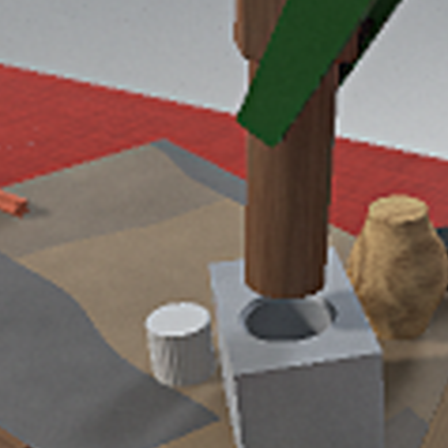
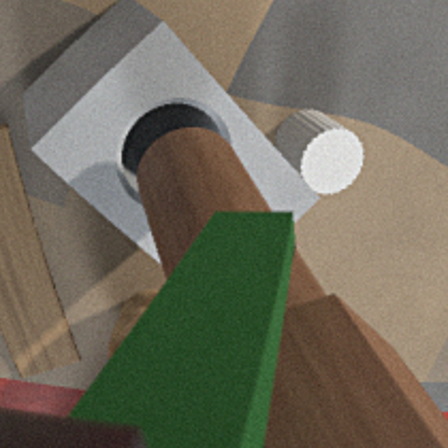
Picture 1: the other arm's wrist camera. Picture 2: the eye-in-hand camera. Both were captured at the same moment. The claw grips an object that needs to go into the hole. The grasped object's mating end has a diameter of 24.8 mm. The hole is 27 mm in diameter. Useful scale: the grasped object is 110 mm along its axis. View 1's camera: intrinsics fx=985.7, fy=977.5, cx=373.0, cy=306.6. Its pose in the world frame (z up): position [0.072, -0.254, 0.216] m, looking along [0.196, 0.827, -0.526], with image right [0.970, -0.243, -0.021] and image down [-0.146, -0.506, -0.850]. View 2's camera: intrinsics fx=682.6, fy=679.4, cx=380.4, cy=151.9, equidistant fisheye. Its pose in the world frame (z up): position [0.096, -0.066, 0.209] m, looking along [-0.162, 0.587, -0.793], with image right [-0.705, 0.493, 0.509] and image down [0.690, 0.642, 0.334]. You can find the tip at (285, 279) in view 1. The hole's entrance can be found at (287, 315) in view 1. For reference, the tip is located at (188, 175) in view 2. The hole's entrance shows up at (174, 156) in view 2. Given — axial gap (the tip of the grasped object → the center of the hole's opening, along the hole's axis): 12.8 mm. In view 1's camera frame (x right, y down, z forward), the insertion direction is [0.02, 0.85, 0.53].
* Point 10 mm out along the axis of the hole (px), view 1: (285, 288)
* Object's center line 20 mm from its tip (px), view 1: (287, 220)
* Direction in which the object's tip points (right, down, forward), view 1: [-0.08, 0.87, 0.49]
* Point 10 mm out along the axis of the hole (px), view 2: (185, 170)
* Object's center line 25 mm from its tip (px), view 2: (213, 230)
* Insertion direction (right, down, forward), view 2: [-0.51, -0.33, 0.79]
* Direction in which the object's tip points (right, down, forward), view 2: [-0.44, -0.42, 0.80]
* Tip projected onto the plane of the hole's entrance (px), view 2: (175, 157)
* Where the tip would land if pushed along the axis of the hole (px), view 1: (287, 314)

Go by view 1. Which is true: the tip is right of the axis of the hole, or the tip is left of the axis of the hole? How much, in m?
0.0001 m right

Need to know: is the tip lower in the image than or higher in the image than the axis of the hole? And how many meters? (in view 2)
0.0002 m lower
